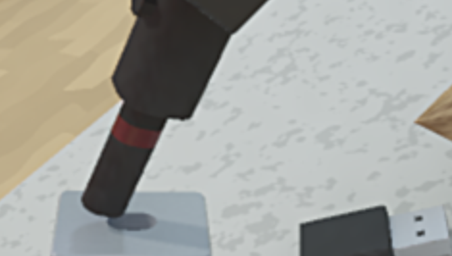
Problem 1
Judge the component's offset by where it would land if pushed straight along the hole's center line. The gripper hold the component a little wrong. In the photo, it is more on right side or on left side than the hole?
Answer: Left side
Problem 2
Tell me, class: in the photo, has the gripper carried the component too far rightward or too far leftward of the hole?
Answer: It has carried it too far leftward.
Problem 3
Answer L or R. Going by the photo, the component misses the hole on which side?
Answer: L
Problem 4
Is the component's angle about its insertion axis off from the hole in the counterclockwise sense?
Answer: Yes.
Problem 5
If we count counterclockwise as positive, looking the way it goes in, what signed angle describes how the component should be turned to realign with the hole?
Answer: -16.8°
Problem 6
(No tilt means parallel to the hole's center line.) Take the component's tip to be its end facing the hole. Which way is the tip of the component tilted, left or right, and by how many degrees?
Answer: Left, 20.6 degrees
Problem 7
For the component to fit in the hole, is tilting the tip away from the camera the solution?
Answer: No
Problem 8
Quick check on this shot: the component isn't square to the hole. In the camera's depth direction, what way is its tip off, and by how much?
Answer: Away from the camera, 7.7°
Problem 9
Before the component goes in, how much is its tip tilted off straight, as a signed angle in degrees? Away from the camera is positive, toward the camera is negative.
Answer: +7.7°
